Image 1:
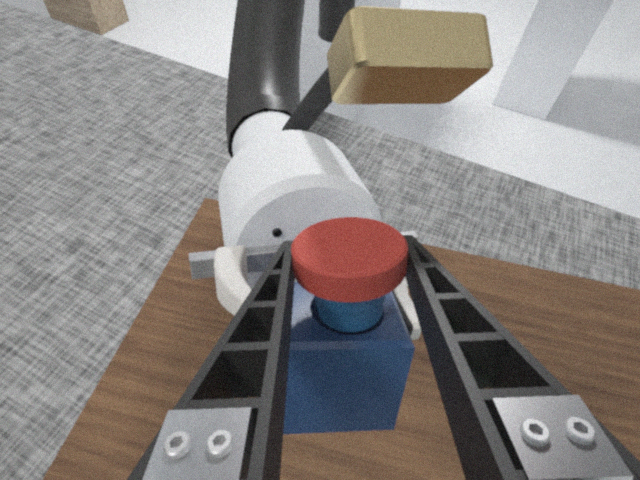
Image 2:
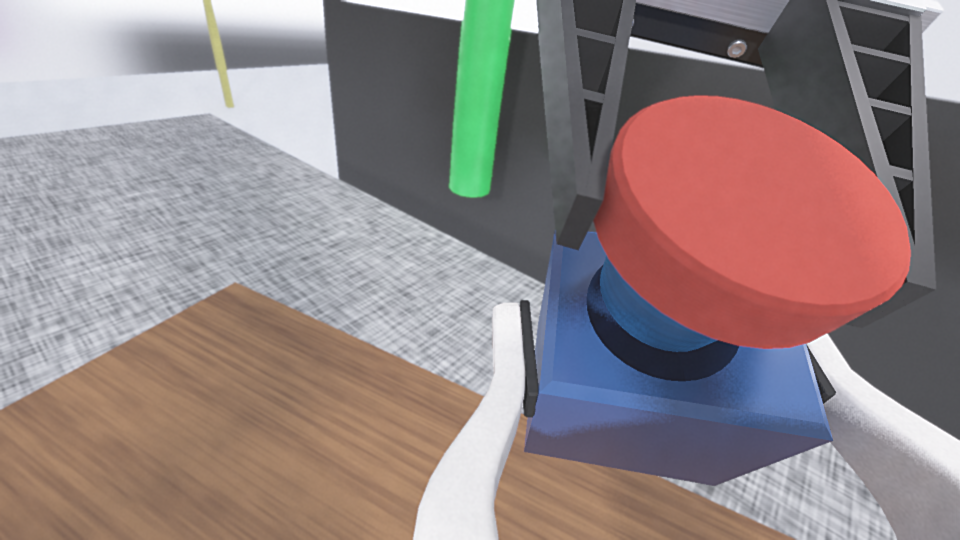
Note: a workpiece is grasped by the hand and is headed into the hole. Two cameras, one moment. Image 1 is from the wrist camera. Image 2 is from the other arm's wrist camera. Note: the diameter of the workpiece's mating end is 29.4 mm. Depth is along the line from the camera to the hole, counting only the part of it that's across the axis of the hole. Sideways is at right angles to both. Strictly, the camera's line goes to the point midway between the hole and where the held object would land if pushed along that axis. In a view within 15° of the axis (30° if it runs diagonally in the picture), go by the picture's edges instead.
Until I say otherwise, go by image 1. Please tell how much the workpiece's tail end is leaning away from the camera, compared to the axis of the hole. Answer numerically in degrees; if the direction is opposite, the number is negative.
-1
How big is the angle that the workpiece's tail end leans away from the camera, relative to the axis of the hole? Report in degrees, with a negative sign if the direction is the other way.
-1
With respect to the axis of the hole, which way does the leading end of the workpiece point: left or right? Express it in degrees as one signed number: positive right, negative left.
+7
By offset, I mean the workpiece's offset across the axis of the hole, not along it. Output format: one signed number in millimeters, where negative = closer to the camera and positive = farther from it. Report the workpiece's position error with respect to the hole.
-2
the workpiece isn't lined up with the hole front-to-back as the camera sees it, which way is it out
forward, toward the camera
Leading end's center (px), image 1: [350, 309]
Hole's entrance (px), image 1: [347, 309]
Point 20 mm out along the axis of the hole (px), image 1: [352, 267]
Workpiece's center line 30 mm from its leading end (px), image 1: [348, 244]
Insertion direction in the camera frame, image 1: [-0.07, 0.87, 0.49]
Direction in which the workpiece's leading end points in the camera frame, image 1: [0.05, 0.87, 0.50]
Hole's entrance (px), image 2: [662, 309]
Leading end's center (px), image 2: [660, 293]
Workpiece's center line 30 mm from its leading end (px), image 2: [755, 186]
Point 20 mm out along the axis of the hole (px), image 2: [702, 247]
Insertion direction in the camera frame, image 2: [0.02, 0.57, 0.82]
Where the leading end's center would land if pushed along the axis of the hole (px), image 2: [658, 297]
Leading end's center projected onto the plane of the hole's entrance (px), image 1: [349, 313]
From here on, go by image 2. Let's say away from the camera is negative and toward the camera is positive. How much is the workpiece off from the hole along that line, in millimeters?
-2 mm
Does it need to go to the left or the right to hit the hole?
right
